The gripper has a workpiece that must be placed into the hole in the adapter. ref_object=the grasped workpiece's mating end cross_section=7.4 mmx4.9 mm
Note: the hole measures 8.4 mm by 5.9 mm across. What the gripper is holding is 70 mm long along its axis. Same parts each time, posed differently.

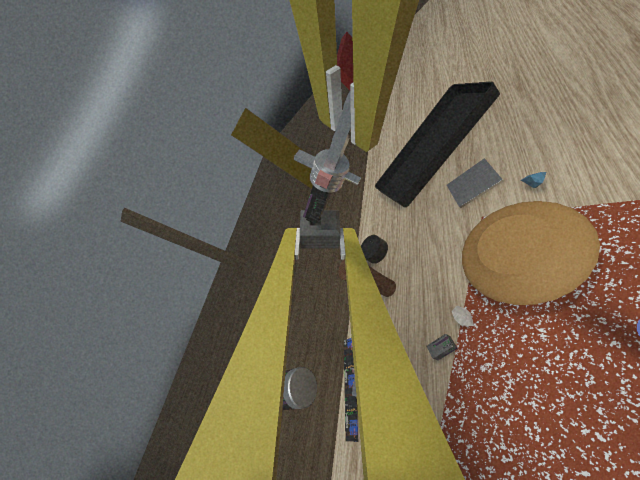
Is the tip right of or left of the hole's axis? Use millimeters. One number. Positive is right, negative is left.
-1.8
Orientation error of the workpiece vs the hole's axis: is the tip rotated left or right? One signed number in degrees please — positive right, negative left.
-15
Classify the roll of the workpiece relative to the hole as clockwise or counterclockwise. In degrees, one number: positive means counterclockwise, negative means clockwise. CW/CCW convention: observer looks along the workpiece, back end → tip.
-22
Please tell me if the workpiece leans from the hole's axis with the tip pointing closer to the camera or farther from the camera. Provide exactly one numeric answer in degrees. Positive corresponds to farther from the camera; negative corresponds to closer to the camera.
+1
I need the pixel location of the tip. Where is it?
[312, 218]

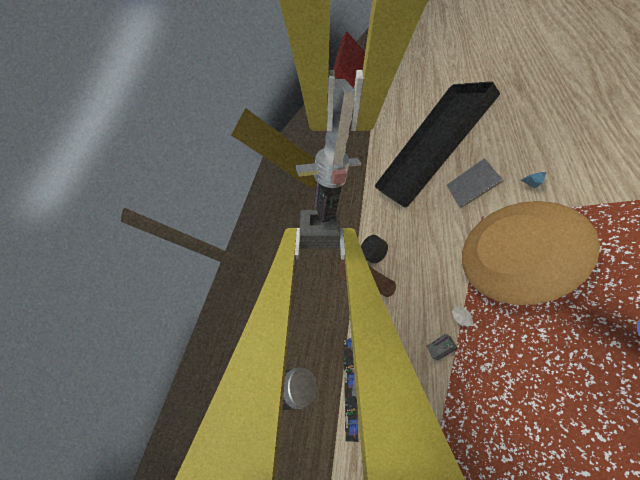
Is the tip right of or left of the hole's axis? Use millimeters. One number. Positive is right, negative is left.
+4.7
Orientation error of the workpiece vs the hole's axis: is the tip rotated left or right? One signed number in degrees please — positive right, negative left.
-6
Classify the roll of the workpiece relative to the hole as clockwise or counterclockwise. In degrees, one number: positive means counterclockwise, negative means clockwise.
+17
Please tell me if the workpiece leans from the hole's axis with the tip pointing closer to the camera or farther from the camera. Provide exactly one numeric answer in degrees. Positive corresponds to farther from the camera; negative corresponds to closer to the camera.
-3
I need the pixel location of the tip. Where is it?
[323, 217]

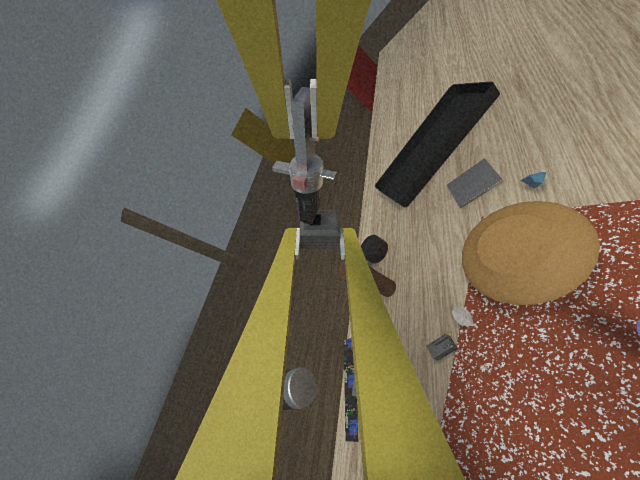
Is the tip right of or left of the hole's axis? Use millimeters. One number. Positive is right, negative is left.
-3.6
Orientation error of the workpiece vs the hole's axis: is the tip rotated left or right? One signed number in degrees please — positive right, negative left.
0
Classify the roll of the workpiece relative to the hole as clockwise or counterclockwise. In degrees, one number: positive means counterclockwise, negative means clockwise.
-17
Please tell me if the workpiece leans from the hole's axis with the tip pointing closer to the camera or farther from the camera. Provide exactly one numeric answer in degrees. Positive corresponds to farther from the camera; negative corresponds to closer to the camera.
0
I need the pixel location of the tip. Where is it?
[309, 219]

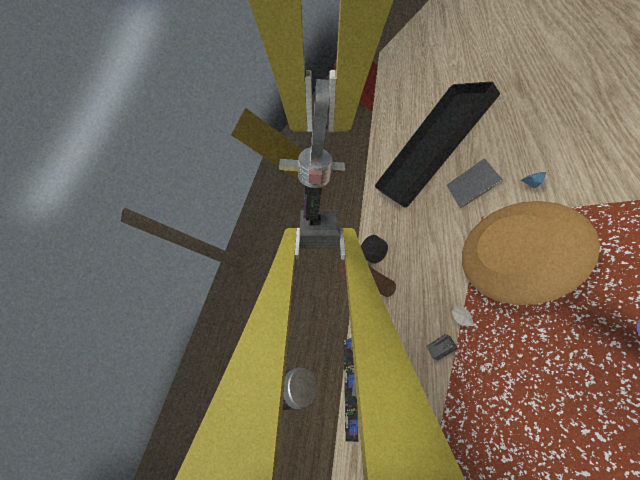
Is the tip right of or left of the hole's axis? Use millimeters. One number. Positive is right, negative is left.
-3.0
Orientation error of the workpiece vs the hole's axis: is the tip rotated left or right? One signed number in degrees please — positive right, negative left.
-6
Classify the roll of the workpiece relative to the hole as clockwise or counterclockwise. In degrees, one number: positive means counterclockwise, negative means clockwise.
0
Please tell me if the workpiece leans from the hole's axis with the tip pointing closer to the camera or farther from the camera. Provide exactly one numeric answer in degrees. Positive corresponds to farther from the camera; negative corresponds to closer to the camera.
-1
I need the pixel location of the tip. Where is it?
[310, 216]

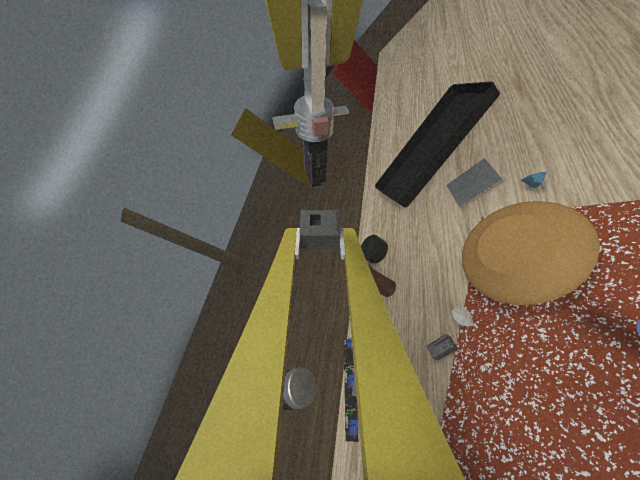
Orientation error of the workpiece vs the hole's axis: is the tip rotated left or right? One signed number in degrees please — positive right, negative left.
-1
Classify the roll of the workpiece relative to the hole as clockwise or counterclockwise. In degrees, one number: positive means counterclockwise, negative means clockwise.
+15
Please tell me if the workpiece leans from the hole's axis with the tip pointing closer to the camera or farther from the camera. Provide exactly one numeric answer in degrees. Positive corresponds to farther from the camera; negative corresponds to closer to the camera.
+1
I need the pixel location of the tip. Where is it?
[314, 182]

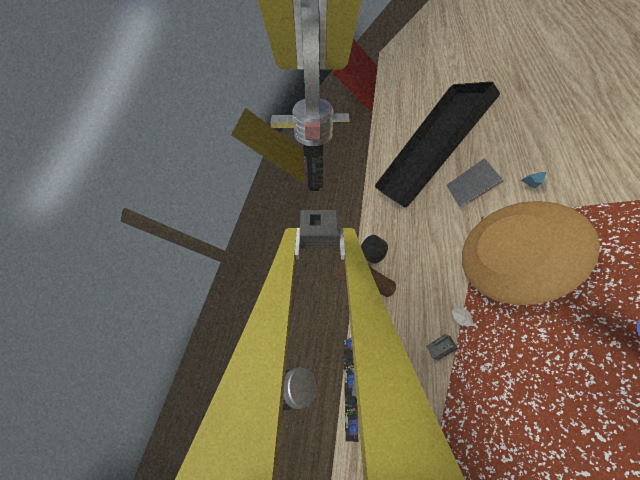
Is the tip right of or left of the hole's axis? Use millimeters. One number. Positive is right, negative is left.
0.0
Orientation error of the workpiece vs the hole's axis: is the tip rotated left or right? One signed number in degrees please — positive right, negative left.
0
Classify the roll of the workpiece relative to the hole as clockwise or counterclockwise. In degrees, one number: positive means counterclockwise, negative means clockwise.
0
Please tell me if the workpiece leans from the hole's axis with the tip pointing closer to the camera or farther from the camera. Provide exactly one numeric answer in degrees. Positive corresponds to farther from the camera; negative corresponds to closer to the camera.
0
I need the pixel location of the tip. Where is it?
[314, 186]

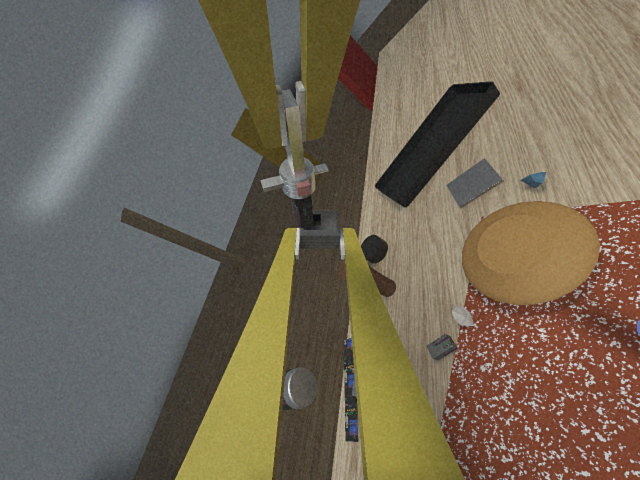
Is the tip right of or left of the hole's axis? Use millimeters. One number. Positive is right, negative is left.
-6.9
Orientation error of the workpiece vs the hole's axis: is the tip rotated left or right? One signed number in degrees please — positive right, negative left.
+2
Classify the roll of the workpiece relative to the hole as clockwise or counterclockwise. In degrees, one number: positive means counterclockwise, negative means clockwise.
+19
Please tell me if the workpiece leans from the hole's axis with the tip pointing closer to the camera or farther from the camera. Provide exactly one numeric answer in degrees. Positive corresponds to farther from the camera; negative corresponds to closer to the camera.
+2
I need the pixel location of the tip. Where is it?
[303, 223]

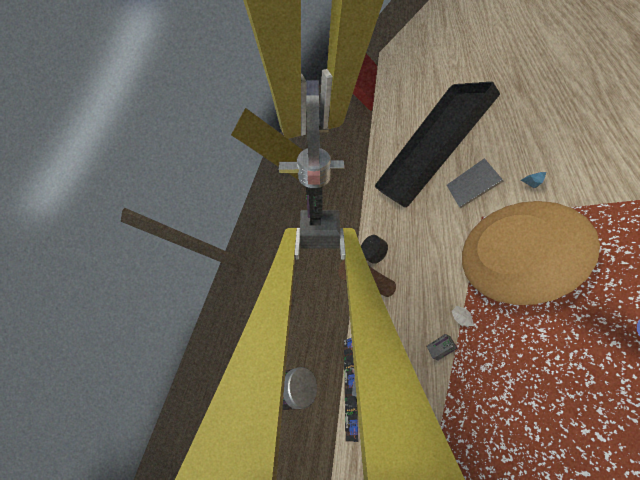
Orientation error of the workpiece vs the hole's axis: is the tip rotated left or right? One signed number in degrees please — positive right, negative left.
0
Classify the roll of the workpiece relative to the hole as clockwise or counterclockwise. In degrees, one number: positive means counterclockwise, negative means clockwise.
0
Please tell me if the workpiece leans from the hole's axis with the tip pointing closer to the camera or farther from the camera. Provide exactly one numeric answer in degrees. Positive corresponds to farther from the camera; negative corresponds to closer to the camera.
0
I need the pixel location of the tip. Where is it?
[315, 215]
